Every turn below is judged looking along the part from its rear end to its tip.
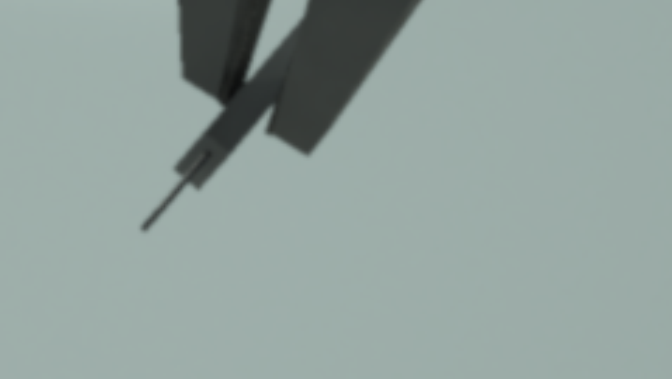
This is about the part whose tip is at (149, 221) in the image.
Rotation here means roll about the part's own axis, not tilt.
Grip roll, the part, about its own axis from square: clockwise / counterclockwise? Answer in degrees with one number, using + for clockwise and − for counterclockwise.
-14
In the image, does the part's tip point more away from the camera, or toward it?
toward
